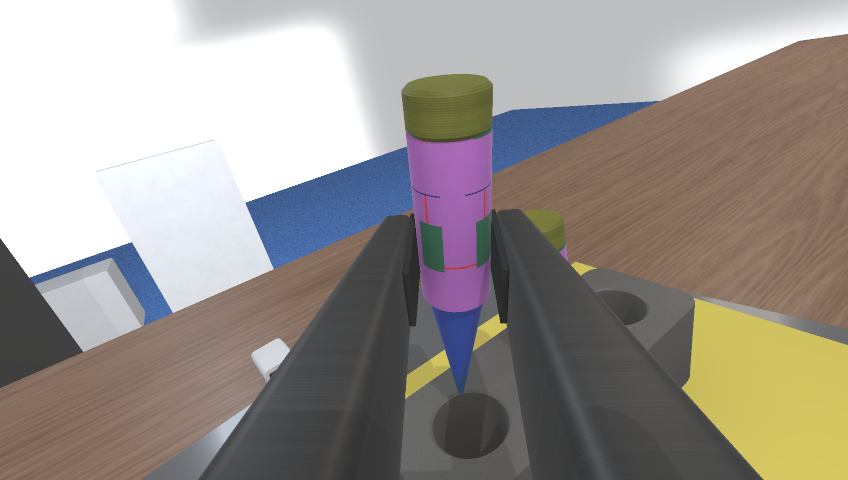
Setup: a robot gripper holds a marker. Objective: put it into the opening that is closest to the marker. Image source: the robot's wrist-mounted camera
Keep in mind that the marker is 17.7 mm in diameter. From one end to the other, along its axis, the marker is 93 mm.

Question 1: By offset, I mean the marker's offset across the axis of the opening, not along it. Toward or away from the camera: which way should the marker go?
Toward the camera
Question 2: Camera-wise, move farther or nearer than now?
Nearer
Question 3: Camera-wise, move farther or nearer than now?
Nearer
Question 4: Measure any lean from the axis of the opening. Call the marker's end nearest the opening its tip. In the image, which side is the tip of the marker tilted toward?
Left
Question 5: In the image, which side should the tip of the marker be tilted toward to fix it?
Right
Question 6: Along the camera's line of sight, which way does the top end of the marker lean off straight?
Toward the camera
